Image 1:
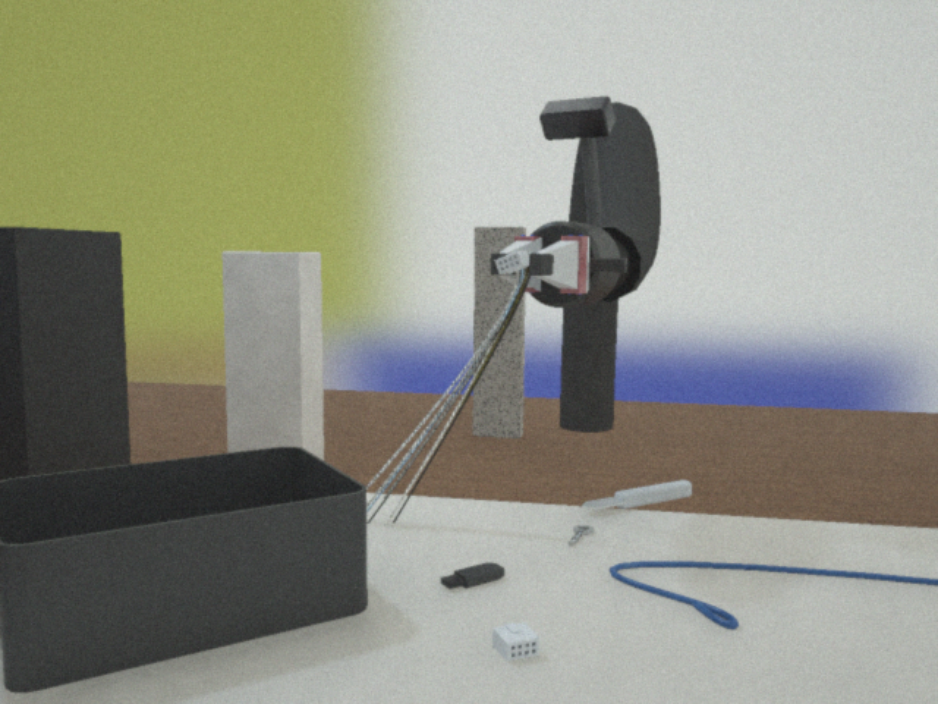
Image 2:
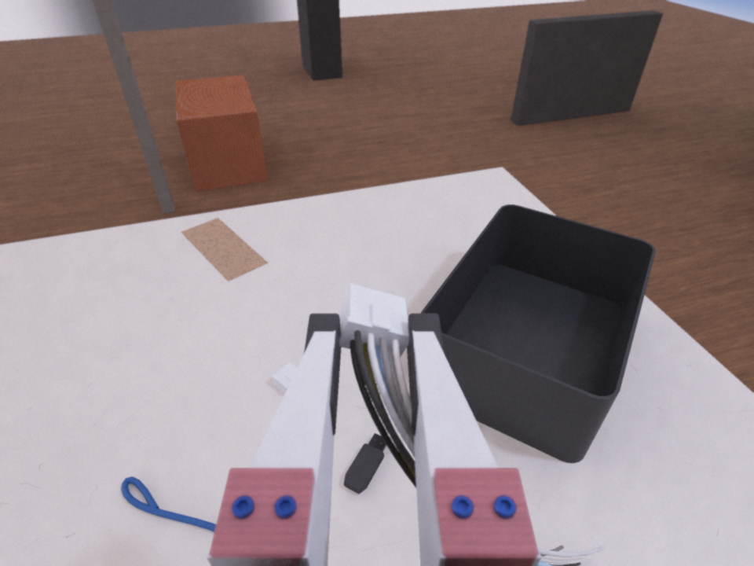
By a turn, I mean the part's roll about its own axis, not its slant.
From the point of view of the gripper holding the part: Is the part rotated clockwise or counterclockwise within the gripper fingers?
Clockwise

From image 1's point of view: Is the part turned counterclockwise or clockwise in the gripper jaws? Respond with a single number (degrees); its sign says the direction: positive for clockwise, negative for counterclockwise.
-21

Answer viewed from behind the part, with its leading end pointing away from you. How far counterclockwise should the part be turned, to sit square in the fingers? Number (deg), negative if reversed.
21

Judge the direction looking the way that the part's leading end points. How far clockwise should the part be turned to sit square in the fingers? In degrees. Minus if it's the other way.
-21
